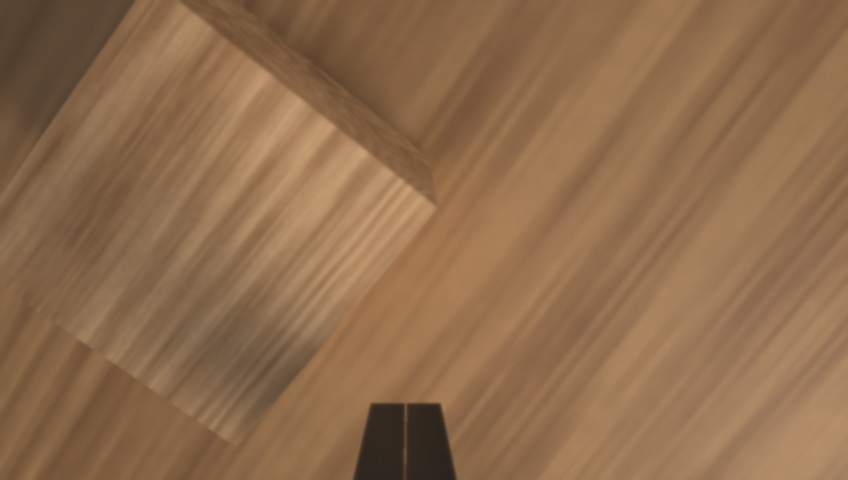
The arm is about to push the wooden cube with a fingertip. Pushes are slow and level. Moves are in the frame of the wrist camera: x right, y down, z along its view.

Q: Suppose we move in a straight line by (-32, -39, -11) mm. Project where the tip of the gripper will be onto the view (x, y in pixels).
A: (193, 205)

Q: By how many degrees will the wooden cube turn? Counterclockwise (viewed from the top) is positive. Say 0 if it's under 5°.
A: 0
